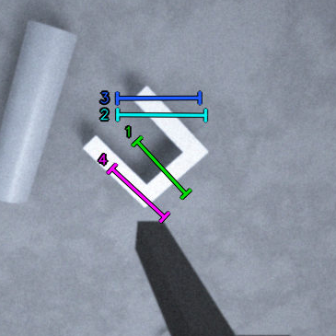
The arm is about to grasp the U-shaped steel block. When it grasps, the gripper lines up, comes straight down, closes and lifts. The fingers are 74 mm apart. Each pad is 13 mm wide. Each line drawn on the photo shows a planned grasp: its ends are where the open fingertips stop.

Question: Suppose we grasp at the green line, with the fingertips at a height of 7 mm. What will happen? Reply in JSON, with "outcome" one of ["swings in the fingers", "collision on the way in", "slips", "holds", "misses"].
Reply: {"outcome": "holds"}
